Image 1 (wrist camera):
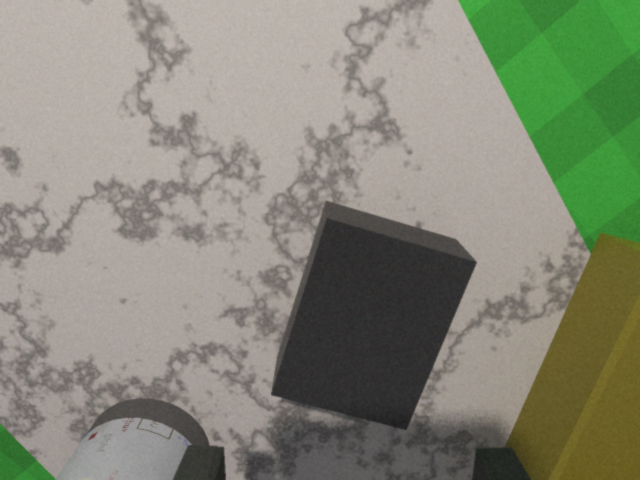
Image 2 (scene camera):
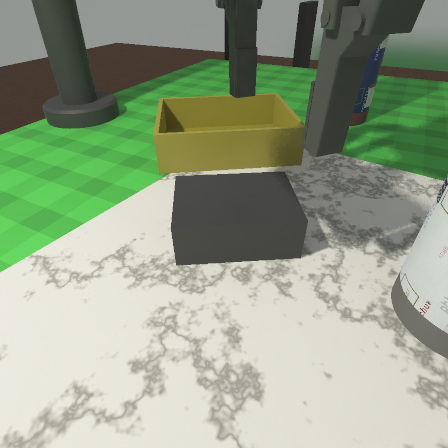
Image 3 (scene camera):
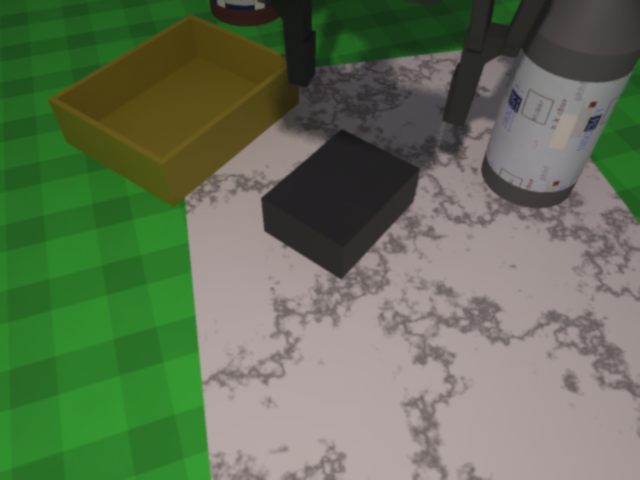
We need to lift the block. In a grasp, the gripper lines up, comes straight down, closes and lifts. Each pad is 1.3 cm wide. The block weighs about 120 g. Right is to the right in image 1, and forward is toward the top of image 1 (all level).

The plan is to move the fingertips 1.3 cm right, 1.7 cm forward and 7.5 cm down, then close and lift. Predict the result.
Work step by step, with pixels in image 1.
Open fingertips: (283, 306) and (454, 307)
Their height above the table: 0.7 cm
Way in: clear.
The fingers overlap it by 2.2 cm from their tips.
Width at the pads: 6.5 cm
Once gripped, the pads press on it about 15° from head-on.
Weight: about 120 g
Center of mass: (366, 314), 0.1 cm horizontally from the middle of where it's gripped
The pads can hold that.
Answer: It's held firmly, and lifts cleanly.

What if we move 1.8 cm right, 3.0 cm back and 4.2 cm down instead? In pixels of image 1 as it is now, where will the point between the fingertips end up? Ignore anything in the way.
(387, 450)
